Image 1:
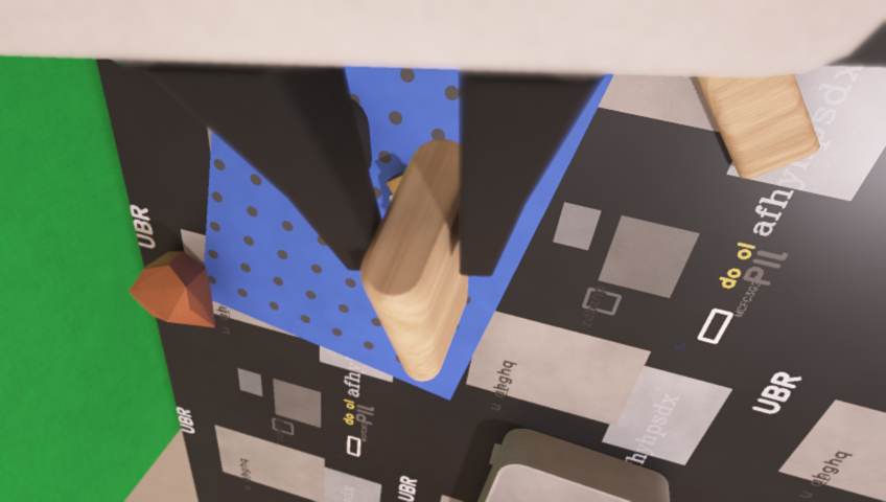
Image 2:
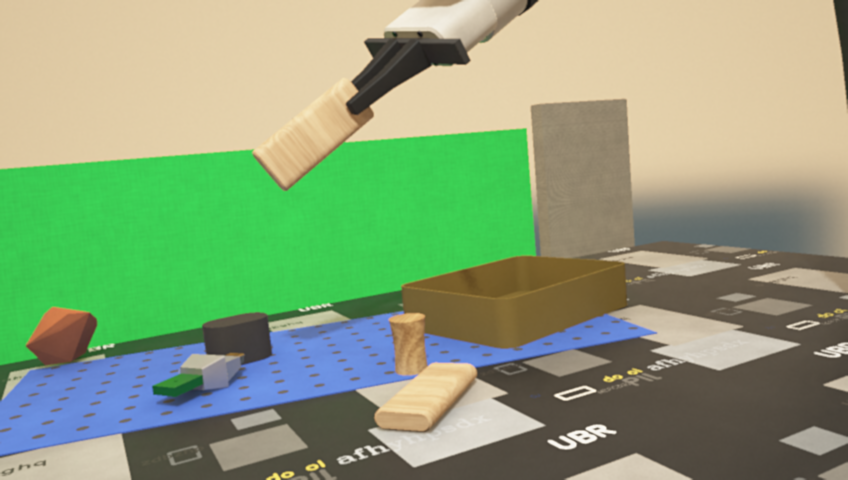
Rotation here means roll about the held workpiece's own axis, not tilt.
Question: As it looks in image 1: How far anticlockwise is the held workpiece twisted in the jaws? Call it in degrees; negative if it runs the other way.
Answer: -18
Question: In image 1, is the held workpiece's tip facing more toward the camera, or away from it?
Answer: Away
